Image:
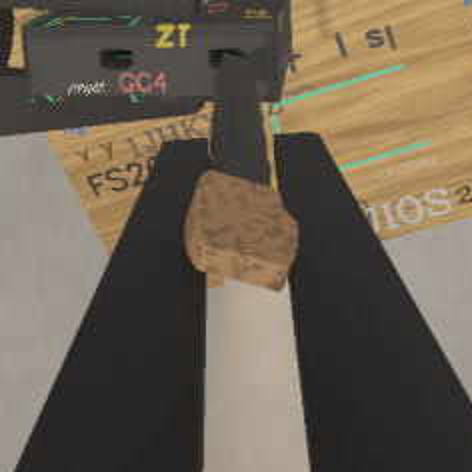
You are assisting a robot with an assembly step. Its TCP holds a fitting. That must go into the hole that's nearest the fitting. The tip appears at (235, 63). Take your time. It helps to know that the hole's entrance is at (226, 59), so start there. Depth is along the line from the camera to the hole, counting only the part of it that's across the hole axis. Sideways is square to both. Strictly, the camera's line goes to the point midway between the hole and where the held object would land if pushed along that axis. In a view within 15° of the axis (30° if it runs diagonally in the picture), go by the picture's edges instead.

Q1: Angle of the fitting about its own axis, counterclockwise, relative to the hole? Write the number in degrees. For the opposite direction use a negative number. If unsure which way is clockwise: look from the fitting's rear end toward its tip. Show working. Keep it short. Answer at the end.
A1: Across its tip, its midline runs from (221, 59) to (249, 67)
Matched to the hole, that would run from (220, 64) to (250, 62)
So it's rolled about 20° clockwise
Final answer: -20
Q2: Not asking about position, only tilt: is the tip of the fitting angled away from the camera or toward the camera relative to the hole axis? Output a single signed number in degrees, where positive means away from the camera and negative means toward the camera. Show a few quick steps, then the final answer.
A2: Tip at (235, 63)
50 mm back along its center line: (239, 172)
If it were straight, that would be at (177, 173)
The difference has a component of 29.5 px toward the camera
At about 6.94 px/mm, that's 29.5 / 6.94 = 4.3 mm
Its rear end leans asin(4.3 / 50) = 5° that way, so its tip points away from the camera
Final answer: +5
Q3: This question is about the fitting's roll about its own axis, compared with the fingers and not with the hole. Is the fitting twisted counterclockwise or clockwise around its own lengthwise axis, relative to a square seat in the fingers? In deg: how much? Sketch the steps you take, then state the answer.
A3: Across its tip, its midline runs from (221, 59) to (249, 67)
Square in the fingers, that would run from (220, 64) to (250, 62)
So it's rolled about 20° clockwise
Final answer: clockwise, 20°
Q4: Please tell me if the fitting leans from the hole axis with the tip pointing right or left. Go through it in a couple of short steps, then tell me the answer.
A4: Tip at (235, 63)
50 mm back along its center line: (239, 172)
If it were straight, that would be at (177, 173)
The difference has a component of 53.4 px right
At about 7.51 px/mm, that's 53.4 / 7.51 = 7.1 mm
Its rear end leans asin(7.1 / 50) = 8° that way, so its tip points left
Final answer: left
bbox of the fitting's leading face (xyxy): [218, 51, 251, 74]
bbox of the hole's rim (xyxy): [209, 49, 242, 69]
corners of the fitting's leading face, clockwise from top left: (223, 51), (251, 60), (247, 74), (218, 66)
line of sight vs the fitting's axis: 17°
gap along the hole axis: 1.3 mm
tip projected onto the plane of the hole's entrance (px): (236, 61)
